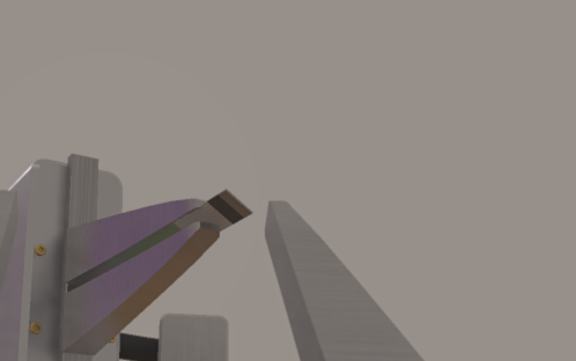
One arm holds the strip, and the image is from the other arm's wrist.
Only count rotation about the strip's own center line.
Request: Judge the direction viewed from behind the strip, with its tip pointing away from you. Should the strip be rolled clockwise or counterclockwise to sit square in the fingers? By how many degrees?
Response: clockwise, 31.8°

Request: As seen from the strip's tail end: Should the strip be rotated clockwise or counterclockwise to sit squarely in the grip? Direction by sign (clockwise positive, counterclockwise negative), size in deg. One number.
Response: 31.8
